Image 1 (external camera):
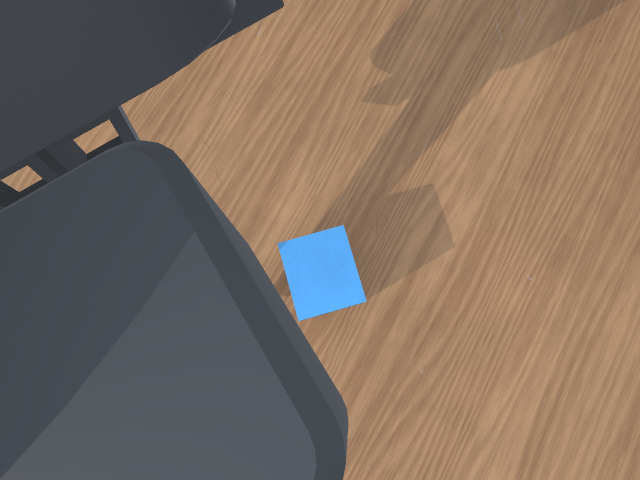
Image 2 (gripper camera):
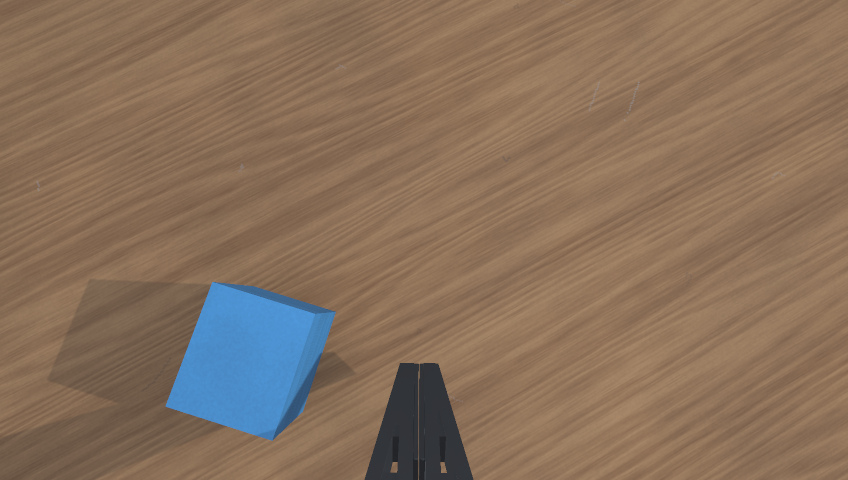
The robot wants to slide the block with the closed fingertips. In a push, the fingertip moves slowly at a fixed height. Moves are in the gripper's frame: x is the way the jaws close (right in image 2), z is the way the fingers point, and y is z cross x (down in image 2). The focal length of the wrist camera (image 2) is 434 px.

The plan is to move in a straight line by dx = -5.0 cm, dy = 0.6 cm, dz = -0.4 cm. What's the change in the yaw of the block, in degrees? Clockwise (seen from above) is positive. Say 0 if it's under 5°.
45
